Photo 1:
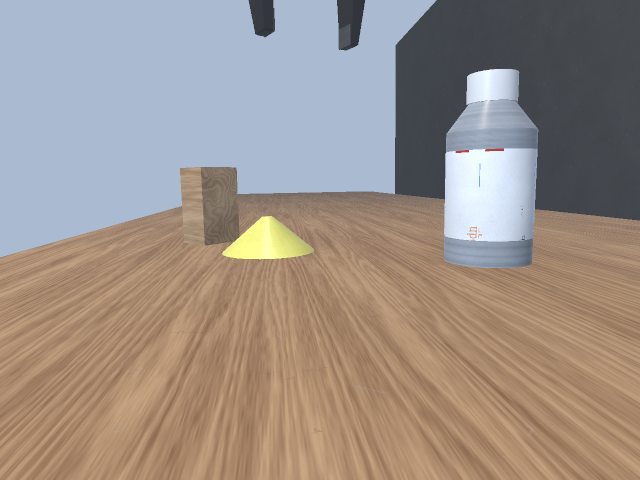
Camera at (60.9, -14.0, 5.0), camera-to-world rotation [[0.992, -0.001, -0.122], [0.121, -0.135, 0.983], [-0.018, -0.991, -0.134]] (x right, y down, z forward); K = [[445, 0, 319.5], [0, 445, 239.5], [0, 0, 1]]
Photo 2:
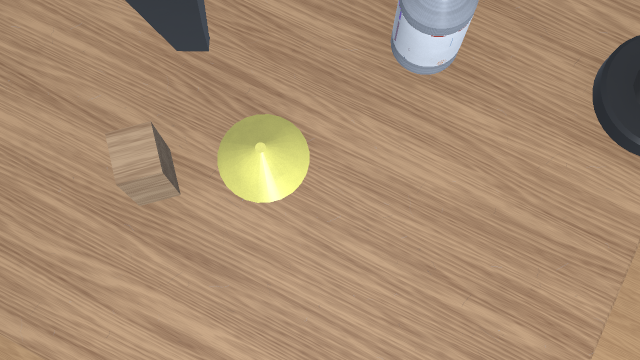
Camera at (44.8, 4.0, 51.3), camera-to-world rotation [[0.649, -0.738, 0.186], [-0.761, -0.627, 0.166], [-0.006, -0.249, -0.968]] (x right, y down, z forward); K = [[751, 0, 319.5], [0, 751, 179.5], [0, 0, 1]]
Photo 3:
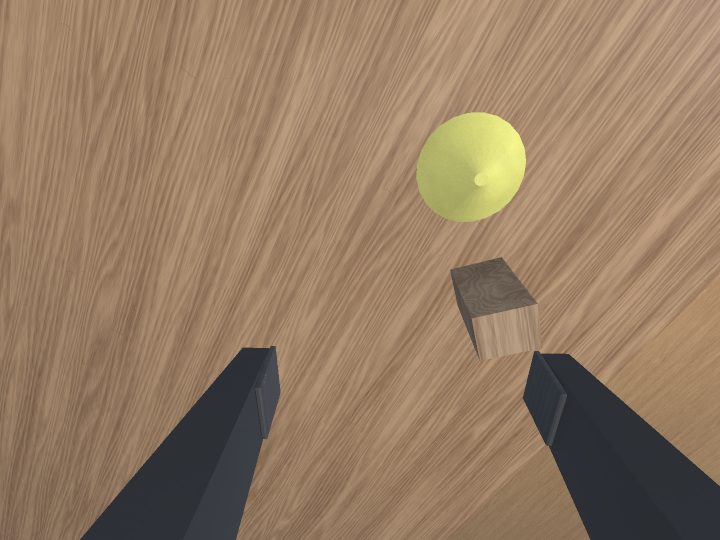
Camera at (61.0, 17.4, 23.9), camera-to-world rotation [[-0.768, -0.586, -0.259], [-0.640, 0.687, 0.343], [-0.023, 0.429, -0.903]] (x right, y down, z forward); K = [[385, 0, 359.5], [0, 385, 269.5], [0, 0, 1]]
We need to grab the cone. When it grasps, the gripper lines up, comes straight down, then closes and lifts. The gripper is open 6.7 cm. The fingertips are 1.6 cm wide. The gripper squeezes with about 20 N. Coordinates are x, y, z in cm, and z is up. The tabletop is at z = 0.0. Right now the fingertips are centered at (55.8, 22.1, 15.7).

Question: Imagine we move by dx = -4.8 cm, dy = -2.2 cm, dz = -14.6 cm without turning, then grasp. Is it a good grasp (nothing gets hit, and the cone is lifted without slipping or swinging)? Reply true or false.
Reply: false

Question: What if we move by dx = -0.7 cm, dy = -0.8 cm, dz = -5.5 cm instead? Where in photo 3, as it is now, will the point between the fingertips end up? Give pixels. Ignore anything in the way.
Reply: (418, 276)

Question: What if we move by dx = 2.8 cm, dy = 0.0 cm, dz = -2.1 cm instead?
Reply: (327, 277)

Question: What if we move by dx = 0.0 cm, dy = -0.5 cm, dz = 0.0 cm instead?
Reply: (414, 361)

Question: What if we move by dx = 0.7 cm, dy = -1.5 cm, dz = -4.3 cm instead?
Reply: (406, 254)

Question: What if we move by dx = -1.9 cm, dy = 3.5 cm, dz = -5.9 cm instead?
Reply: (371, 353)

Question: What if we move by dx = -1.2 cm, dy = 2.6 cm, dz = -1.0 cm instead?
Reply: (374, 418)

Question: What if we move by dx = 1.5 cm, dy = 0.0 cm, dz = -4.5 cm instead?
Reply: (362, 268)

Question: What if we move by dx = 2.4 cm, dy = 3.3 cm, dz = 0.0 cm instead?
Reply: (258, 398)
